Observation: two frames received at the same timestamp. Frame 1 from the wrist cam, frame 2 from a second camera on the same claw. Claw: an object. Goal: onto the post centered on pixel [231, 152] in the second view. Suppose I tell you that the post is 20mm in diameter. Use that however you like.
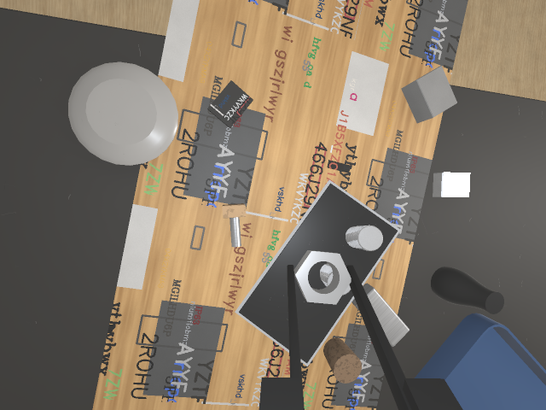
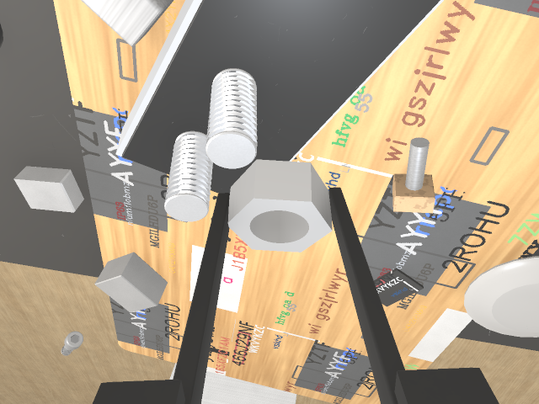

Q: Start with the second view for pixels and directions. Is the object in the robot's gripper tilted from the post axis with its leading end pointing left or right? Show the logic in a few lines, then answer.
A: Leading end at x=280, y=189
10 mm back along its center line: x=279, y=211
If it were straight, that would be at x=281, y=210
The difference has a component of 1.7 px left
At about 2.8 px/mm, that's 1.7 / 2.8 = 0.6 mm
Its tail end leans asin(0.6 / 10) = 3° that way, so its leading end points right
Answer: right
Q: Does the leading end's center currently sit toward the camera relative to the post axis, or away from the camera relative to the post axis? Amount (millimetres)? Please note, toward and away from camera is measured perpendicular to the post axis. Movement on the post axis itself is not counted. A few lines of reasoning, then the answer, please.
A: The second view: leading end at x=280, y=189, post at x=231, y=152
The first view: leading end at x=318, y=274, post at x=340, y=282
Let g be the gap along the axis, d the offset away from the second view's camera, and s the offset to the right in the second view
s ≈ 18.3 mm
In the second view it looks 12.8 mm out along the axis: 0.69 g + 0.72 d - 0.06 s = 12.8
In the first view it looks -14.4 mm out along the axis: 0.27 g - 0.59 d - 0.76 s = -14.4
Solving: g = 13.0 mm, d = 6.8 mm
Answer: 6.8 mm away
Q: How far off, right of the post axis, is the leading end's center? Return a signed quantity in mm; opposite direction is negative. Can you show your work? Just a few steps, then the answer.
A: Leading end at x=280, y=189, post at x=231, y=152
Gap along the axis ≈ 12.9 mm
Pushed straight on, it lands at x=279, y=164
Its miss has a component of 47.8 px right
Scale that way ≈ 2.61 px/mm
Offset = 47.8 / 2.61 = 18.3 mm
Answer: 18.3
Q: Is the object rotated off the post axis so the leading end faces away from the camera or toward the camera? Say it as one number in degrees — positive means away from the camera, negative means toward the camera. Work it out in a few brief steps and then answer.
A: Leading end at x=280, y=189
10 mm back along its center line: x=279, y=211
If it were straight, that would be at x=281, y=210
The difference has a component of 0.8 px away from the camera
At about 1.74 px/mm, that's 0.8 / 1.74 = 0.5 mm
Its tail end leans asin(0.5 / 10) = 3° that way, so its leading end points toward the camera
Answer: -3
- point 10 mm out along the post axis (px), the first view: x=343, y=285
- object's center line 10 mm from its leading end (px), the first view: x=321, y=276
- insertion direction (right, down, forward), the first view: [0.01, 0.08, 1.00]
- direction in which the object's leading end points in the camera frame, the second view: [0.04, -0.80, 0.60]
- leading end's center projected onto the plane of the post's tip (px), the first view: x=316, y=271
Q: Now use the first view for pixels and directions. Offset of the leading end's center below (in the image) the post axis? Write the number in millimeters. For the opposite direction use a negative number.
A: -8.1
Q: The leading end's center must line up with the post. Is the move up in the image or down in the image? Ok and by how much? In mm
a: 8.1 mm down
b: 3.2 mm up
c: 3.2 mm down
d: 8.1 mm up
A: a
